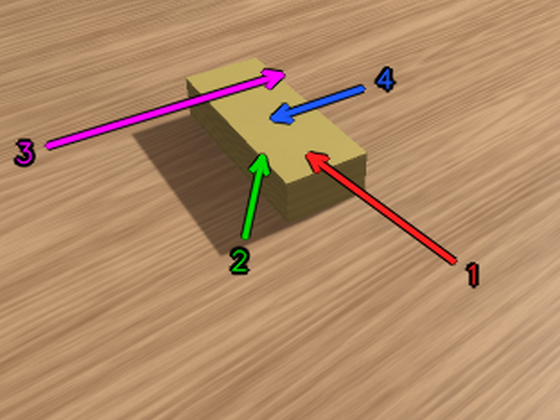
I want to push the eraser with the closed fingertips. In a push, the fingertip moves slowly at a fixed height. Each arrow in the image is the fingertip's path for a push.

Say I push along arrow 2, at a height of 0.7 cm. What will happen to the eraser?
It slides, and turns counterclockwise by about 15° (seen from above).
